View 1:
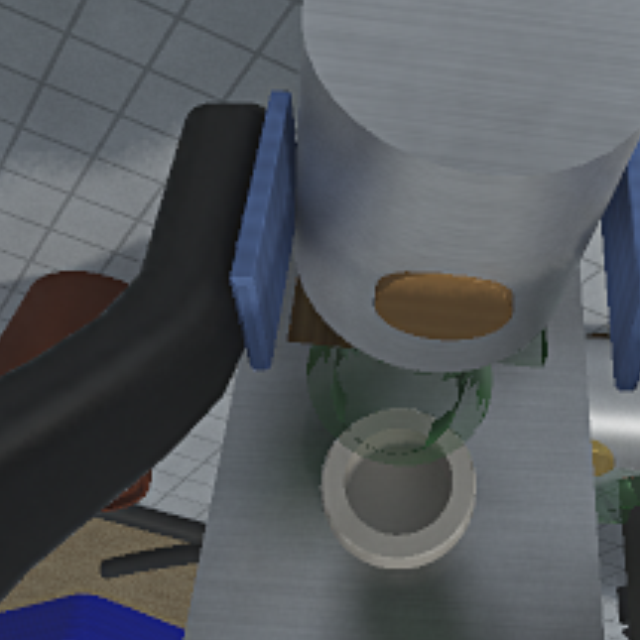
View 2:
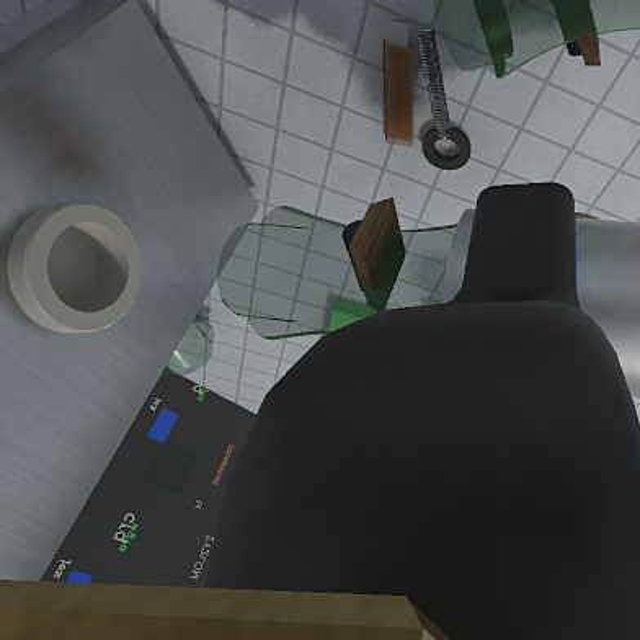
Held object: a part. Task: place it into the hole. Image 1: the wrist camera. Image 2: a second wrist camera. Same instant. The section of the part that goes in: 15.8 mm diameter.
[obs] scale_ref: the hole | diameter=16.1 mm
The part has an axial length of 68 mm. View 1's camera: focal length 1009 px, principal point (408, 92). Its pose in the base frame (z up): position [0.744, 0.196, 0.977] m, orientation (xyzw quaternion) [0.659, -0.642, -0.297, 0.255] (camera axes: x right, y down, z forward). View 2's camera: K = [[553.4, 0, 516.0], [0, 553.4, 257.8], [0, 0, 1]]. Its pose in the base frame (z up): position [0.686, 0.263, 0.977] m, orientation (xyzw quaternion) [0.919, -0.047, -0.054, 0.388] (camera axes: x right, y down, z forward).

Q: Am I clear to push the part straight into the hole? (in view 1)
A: No. Swing the part's rear end 6 deg left and 5 deg farther from the camera, pivoting on its tip. Move the part 2 mm farther from the camera. Then push it straight in.
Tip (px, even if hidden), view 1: (395, 393)
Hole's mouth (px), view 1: (398, 479)
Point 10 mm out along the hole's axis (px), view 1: (397, 449)
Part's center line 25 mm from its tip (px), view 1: (418, 299)
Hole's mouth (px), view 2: (91, 267)
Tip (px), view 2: (246, 269)
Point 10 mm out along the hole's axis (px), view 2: (141, 264)
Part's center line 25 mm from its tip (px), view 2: (389, 283)
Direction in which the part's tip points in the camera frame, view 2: [-0.99, -0.09, 0.11]
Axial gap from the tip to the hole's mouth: 31 mm
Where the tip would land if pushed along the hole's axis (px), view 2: (83, 276)
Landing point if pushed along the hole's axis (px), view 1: (397, 494)

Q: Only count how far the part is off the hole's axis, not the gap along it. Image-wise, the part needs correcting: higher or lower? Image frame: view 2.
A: Higher

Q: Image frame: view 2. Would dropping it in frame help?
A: No
